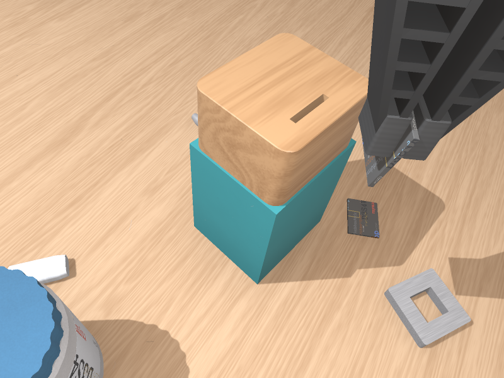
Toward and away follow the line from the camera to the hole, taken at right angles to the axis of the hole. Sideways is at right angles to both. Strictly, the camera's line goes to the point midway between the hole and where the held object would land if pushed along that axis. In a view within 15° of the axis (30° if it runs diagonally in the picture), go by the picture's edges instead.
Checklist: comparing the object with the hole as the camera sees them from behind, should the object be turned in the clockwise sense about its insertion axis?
Yes
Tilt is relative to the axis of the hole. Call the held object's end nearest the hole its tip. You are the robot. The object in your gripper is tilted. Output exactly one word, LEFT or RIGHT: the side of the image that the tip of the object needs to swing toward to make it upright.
RIGHT
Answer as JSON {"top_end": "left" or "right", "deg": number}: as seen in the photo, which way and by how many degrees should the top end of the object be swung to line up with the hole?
{"top_end": "left", "deg": 9}
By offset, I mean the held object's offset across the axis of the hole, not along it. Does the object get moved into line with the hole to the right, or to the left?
left
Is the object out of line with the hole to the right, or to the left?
right
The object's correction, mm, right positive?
-30.8 mm
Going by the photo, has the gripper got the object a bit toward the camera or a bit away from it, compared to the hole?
A bit toward the camera, 22.4 mm.
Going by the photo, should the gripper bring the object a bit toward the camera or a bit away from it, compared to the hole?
A bit away from the camera, 22.4 mm.
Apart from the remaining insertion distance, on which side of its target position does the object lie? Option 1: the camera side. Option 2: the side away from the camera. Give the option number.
1
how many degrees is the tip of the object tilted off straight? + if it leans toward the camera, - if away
-3°
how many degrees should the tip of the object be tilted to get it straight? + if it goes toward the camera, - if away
+3°
